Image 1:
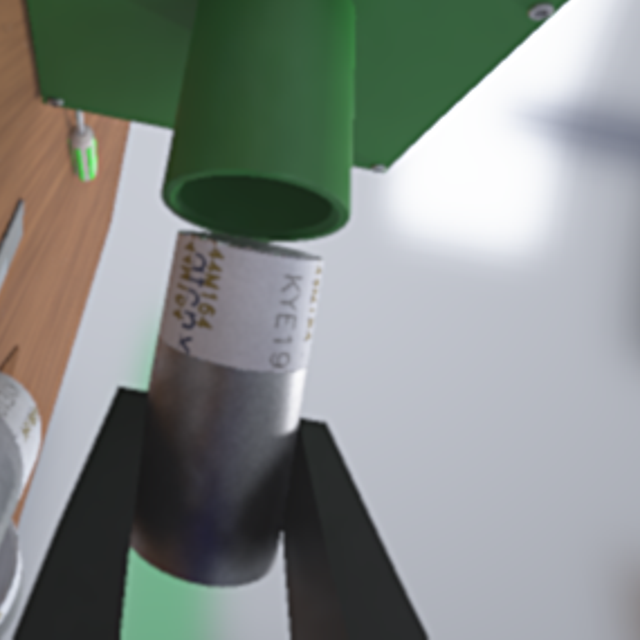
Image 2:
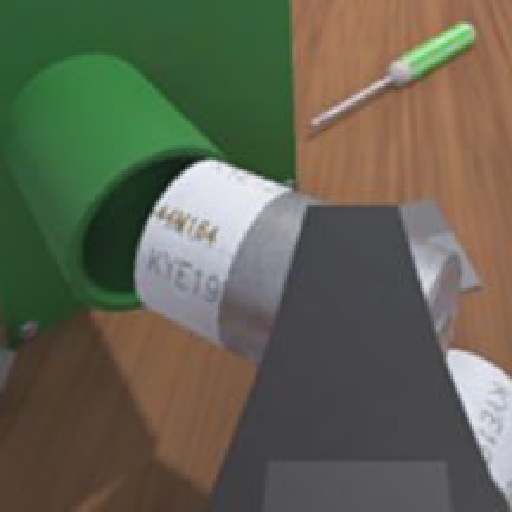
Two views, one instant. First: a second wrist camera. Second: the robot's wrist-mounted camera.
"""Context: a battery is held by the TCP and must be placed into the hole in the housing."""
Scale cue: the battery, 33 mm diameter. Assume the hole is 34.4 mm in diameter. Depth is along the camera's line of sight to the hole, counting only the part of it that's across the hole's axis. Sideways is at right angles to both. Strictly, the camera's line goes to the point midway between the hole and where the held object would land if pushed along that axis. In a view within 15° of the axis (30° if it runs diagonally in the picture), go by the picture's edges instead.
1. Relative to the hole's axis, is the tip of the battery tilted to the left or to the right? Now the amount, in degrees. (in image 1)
Right, 4°

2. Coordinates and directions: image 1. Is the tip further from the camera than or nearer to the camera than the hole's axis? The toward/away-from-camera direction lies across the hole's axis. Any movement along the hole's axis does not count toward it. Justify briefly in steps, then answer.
Image 1: tip at (249, 243), hole at (253, 211)
Image 2: tip at (187, 232), hole at (160, 228)
Let g be the gap along the axis, d the offset away from image 1's camera, and s the offset to the right in image 1
s ≈ 0.0 mm
In image 1 it looks 7.2 mm out along the axis: 0.93 g + 0.36 d = 7.2
In image 2 it looks 4.1 mm across the axis (right is positive): 0.99 d + 0.17 s = 4.1
Solving: g = 6.1 mm, d = 4.1 mm
Answer: Further

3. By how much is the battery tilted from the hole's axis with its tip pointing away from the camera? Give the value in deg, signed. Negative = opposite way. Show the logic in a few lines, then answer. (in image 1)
If it were straight, the battery would be seen about 72° from end-on
It's seen about 94° from end-on
Its back end leans 94 - 72 = 22° further from the camera, so its tip points nearer to the camera
Answer: -22

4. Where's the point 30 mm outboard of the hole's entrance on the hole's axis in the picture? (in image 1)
(237, 353)

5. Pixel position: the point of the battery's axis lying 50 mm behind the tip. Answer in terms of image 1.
(208, 480)

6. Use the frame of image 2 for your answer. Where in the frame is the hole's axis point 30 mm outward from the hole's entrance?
(223, 314)

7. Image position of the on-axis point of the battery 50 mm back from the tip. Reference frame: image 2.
(382, 320)

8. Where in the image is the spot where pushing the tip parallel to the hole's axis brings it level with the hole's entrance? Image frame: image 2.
(175, 217)

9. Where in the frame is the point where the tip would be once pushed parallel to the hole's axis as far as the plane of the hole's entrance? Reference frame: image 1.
(252, 217)
